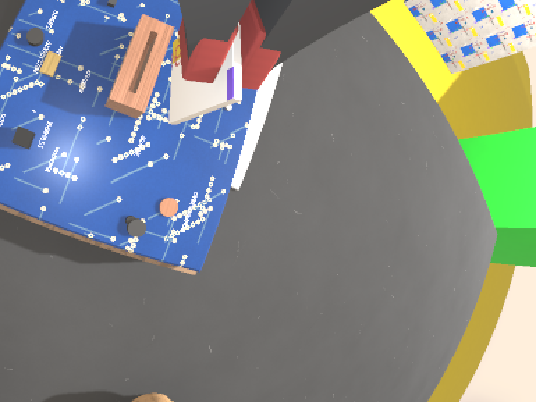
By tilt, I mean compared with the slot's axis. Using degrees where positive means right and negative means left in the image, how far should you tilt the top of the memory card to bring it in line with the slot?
-5°
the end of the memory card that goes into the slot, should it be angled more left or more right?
right
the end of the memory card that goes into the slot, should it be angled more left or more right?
right
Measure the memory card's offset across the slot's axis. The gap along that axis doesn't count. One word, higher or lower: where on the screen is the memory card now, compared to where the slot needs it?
lower
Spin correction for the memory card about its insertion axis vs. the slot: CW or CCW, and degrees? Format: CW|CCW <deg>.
CW 15
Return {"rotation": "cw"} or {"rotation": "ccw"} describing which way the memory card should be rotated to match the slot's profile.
{"rotation": "cw"}
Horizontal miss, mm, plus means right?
3.4 mm
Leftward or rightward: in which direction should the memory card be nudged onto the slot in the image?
Leftward
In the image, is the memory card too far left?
No
